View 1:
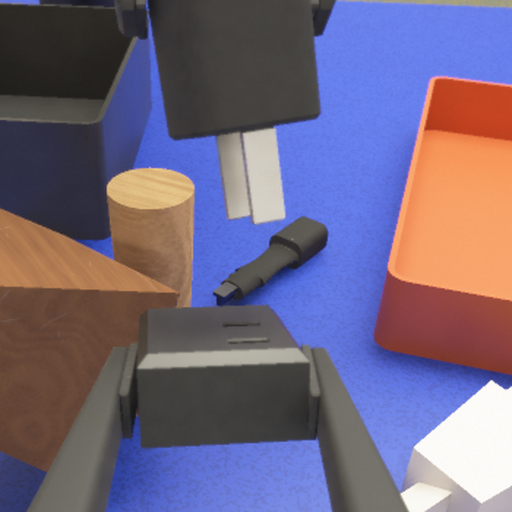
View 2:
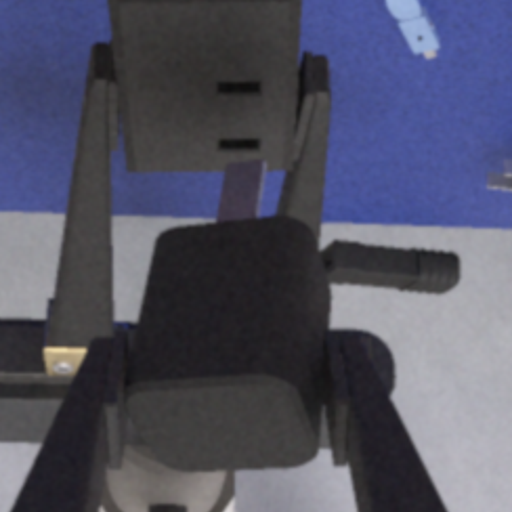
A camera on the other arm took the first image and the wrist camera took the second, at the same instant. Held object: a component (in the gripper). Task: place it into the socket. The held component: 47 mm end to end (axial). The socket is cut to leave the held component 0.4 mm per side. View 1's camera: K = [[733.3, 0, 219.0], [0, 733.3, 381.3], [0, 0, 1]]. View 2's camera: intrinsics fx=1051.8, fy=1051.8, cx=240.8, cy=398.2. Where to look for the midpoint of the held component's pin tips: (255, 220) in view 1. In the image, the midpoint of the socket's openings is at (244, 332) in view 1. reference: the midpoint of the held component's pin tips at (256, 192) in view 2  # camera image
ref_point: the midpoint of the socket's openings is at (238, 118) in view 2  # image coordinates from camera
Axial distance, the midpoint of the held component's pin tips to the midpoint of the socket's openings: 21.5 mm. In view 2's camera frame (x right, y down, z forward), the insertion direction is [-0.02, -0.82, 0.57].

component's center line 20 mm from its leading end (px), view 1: (241, 110)
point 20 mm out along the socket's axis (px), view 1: (244, 229)
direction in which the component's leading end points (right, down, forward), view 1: [0.15, 0.93, 0.33]
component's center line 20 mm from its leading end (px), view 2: (242, 284)
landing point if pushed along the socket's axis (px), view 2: (253, 105)
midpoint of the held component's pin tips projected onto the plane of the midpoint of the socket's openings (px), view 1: (255, 327)

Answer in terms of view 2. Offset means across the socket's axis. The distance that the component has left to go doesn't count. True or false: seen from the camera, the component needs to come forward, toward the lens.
False

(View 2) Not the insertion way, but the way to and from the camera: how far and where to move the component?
2.8 mm farther from the camera

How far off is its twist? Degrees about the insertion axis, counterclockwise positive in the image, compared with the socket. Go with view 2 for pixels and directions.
+16

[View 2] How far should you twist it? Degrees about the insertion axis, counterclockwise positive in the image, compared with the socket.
-16

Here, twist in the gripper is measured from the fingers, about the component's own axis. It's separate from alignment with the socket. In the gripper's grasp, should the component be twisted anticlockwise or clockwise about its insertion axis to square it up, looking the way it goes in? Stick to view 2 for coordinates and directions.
Clockwise

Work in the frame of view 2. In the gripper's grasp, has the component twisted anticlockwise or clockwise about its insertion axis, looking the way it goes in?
Anticlockwise

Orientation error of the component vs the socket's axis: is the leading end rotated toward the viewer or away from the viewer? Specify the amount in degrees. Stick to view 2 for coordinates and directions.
0°

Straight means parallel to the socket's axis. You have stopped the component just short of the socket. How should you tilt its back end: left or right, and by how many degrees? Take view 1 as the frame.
Right, 7°

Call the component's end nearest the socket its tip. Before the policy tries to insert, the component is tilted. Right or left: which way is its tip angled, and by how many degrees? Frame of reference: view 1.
Right, 7 degrees

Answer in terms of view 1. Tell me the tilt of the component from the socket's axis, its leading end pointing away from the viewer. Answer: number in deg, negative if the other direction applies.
1
